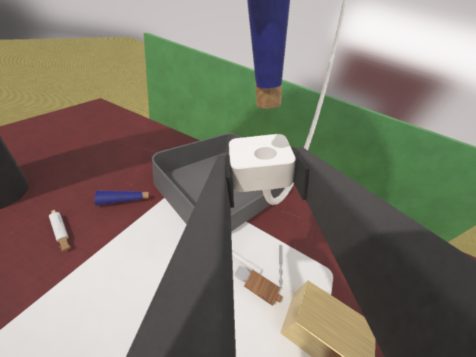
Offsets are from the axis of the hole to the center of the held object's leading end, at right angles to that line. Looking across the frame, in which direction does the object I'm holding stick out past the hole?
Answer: To the right.

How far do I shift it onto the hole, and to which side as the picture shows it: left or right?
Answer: 1.4 mm to the left

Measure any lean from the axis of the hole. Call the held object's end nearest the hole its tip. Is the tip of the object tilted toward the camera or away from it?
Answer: toward
